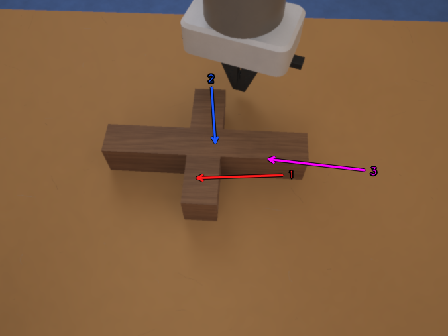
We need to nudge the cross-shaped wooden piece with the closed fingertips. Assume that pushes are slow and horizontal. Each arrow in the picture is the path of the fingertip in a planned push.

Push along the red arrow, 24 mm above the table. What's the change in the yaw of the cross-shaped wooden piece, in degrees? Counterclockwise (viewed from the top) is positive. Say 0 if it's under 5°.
-19
